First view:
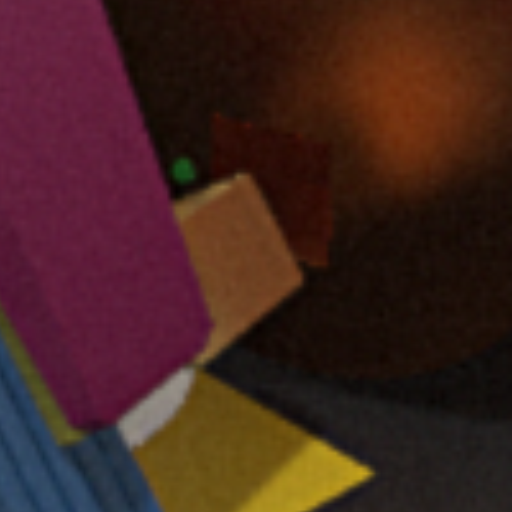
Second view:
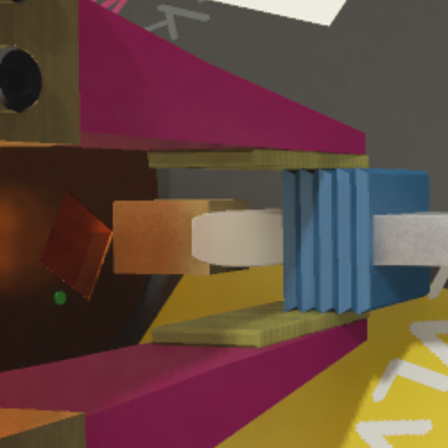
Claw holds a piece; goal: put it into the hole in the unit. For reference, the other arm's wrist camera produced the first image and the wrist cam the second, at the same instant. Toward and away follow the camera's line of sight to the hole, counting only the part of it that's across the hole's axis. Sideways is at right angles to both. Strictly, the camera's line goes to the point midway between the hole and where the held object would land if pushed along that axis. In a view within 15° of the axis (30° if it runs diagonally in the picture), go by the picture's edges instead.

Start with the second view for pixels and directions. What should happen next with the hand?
Swing the piece's tail end 2° up in the image, pivoting on its tip. Roll it 33° clockwise, as seen from its tail end. Move the piece 1 mm down in the image and 1 mm towards the camera. Then slide it straight in.
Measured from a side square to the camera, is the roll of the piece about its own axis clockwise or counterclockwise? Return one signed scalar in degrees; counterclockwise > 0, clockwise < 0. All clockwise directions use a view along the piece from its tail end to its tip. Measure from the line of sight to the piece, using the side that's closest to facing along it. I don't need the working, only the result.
3
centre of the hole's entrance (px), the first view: x=269, y=191
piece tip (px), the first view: x=234, y=241
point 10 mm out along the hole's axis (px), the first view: x=213, y=237
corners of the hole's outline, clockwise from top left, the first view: x=212, y=117, x=329, y=145, x=326, y=265, x=210, y=235
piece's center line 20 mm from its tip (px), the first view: x=102, y=343
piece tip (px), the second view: x=135, y=235
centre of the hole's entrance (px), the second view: x=78, y=245
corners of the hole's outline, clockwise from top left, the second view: x=67, y=190, x=112, y=231, x=88, y=299, x=40, y=261
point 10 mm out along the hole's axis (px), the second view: x=134, y=243
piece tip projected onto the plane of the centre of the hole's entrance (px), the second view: x=83, y=237
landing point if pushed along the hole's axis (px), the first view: x=285, y=198
